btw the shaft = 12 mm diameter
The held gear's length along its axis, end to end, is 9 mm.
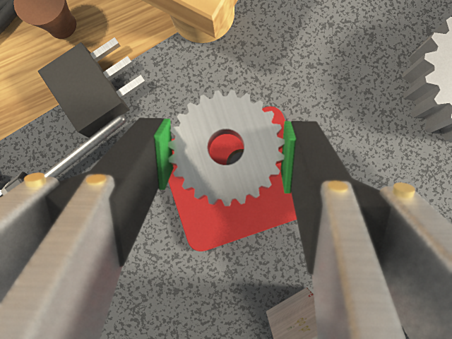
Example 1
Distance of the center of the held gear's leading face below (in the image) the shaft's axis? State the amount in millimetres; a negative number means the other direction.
-4
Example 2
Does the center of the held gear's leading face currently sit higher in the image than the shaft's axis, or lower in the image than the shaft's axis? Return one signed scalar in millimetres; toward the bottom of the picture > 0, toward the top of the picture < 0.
-4
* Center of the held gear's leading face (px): [226, 151]
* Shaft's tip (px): [241, 163]
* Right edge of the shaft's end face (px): [252, 163]
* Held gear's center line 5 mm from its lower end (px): [226, 149]
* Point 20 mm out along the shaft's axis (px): [241, 155]
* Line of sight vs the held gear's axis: 9°
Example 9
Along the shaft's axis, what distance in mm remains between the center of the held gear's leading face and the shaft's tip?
Hard to tell from nearly end-on: probably 0 to 7 mm. A side view would settle it.
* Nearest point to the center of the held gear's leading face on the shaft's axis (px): [241, 162]
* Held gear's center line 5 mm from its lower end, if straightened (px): [226, 148]
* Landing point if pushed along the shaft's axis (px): [227, 152]
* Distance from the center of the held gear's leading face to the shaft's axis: 7 mm
